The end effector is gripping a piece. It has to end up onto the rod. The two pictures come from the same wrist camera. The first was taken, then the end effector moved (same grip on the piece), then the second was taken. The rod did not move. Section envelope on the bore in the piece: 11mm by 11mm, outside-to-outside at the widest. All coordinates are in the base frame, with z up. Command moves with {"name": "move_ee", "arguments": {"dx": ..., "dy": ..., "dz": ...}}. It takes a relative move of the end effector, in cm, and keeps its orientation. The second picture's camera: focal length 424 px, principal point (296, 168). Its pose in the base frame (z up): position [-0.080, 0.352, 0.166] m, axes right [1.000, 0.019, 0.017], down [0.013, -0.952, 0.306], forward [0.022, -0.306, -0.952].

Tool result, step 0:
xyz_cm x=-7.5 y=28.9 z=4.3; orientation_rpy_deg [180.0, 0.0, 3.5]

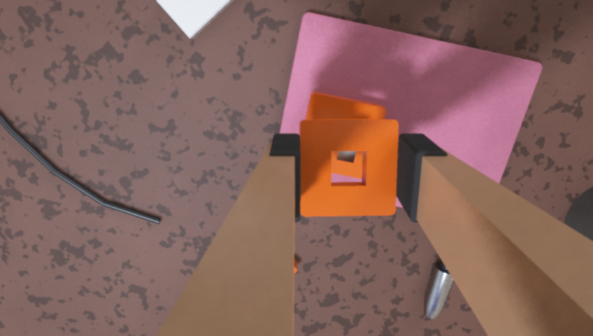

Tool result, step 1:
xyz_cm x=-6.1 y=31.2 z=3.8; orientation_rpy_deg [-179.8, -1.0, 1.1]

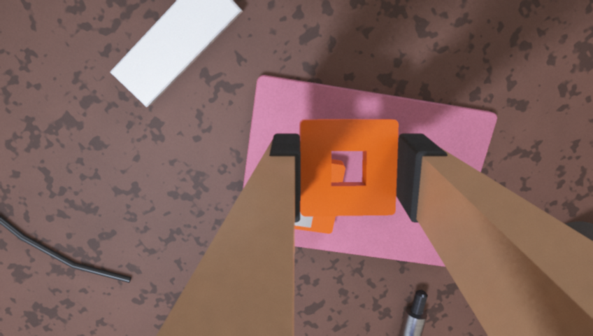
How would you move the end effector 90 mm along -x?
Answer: {"name": "move_ee", "arguments": {"dx": -9.0, "dy": 0.0, "dz": 0.0}}
